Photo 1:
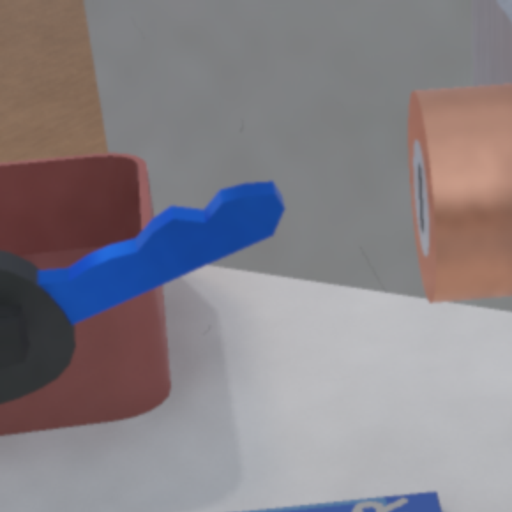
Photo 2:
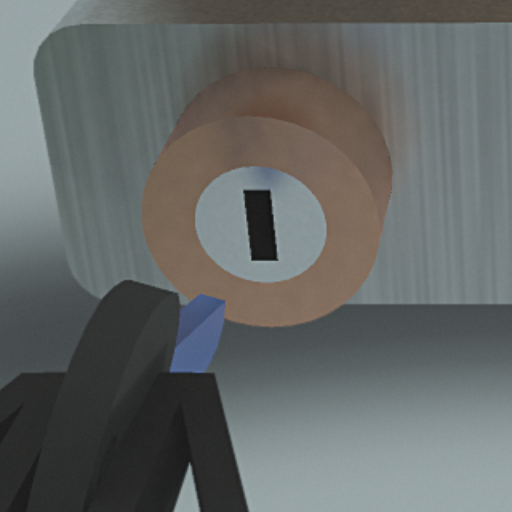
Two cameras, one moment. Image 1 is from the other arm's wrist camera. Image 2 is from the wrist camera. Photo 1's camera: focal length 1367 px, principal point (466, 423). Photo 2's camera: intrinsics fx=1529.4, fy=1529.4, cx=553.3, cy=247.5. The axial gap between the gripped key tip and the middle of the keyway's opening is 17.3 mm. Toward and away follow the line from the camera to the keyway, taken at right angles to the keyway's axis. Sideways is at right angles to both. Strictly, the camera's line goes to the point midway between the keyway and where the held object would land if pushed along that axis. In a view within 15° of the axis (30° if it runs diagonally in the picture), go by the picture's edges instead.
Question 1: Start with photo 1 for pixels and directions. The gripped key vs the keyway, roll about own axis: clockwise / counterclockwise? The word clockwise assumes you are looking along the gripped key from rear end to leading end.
clockwise
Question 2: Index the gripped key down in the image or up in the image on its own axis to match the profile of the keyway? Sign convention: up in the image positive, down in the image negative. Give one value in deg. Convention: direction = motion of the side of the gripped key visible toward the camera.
17
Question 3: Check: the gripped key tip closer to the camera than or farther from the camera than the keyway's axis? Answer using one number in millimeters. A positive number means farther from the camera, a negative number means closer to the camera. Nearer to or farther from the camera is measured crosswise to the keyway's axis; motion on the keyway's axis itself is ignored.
-3.4
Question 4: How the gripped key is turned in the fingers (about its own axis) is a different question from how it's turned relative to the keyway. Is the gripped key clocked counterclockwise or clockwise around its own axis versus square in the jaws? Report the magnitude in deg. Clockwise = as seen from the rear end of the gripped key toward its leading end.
17° clockwise
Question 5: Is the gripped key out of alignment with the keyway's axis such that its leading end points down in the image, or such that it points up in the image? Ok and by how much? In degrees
19° up
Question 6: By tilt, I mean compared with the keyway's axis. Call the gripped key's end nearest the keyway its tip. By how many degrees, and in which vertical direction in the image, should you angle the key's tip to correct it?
19° down
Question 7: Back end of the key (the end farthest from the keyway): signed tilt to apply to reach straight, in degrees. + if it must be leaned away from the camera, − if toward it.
-11°
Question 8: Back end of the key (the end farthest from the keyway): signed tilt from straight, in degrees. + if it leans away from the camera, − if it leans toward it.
11°
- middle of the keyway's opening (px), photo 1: (421, 198)
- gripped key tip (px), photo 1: (279, 195)
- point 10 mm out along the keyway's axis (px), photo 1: (340, 204)
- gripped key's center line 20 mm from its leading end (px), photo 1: (130, 261)
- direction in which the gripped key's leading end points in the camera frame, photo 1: [0.92, -0.38, -0.11]
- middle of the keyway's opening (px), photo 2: (260, 225)
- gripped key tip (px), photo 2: (207, 331)
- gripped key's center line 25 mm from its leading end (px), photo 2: (153, 385)
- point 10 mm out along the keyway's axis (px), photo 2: (244, 270)
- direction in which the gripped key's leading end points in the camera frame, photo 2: [-0.04, -0.12, 0.99]
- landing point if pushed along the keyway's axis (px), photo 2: (240, 248)
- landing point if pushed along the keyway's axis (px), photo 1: (423, 183)
